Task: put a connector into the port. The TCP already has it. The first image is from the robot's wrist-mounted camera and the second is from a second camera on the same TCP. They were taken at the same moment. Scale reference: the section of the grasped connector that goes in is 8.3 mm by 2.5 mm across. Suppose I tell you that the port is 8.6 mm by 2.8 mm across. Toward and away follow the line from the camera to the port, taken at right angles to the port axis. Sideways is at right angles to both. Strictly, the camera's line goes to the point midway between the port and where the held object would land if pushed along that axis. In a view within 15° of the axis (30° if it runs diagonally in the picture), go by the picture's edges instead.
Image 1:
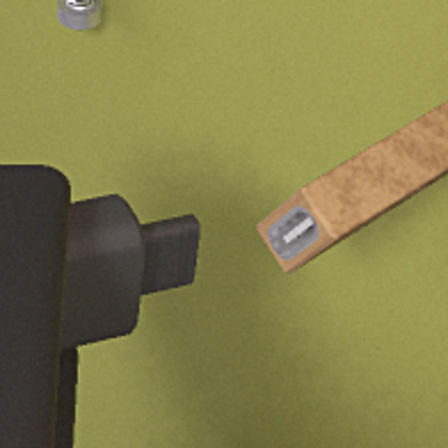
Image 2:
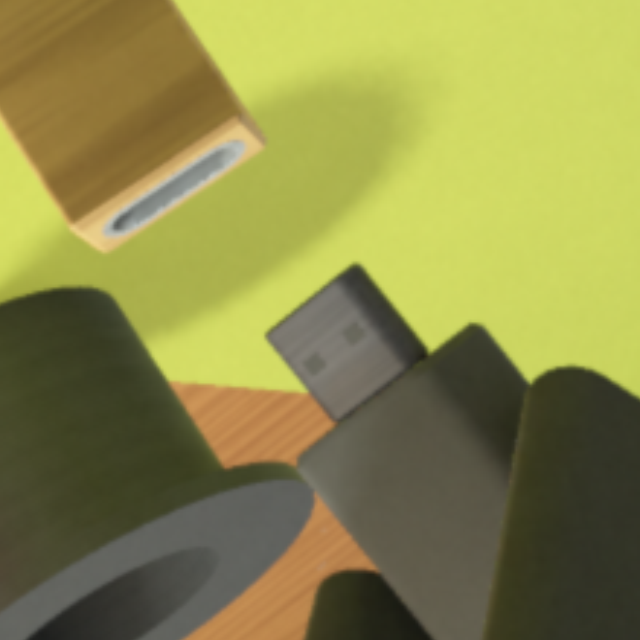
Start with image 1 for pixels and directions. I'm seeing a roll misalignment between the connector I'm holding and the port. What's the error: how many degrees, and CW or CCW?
34° CCW

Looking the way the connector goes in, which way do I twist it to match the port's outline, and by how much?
Clockwise, 34°

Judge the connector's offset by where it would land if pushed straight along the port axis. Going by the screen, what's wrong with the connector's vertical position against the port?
It's high

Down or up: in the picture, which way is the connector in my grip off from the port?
up

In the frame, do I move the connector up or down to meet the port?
down

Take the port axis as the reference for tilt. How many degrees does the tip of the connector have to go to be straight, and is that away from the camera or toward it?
5°, away from the camera

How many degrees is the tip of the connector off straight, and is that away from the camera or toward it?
5°, toward the camera

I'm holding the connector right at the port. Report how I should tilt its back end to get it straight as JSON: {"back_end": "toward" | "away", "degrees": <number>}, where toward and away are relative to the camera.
{"back_end": "toward", "degrees": 5}

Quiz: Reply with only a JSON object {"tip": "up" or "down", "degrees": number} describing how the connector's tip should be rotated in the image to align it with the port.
{"tip": "up", "degrees": 17}

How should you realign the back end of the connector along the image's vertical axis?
Tilt it down

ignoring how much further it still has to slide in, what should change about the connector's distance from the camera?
make it closer

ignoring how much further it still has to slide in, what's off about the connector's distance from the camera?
it's too far

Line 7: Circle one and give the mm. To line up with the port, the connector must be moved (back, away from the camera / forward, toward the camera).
Forward, toward the camera, 2.9 mm
